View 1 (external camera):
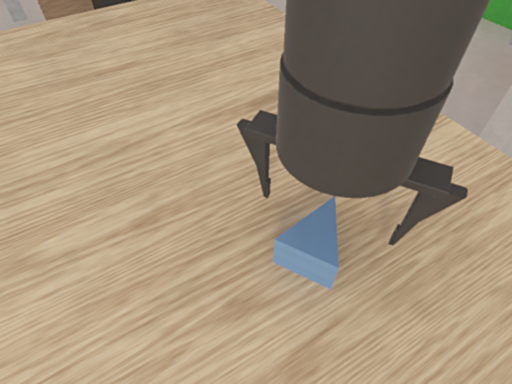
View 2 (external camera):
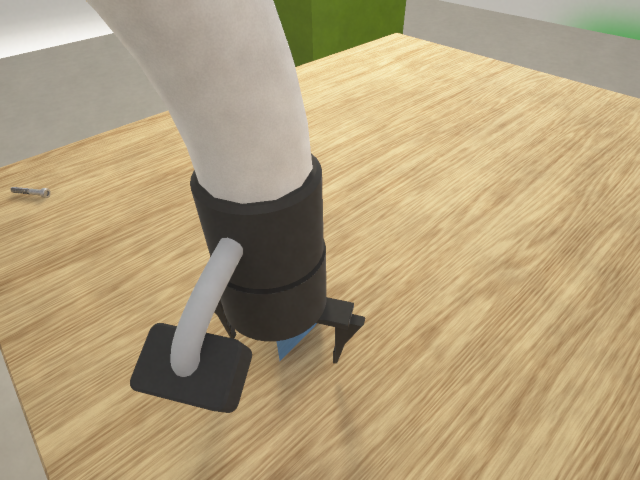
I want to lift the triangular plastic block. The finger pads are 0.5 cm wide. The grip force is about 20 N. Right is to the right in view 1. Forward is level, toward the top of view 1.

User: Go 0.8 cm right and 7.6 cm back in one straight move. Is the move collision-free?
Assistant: No
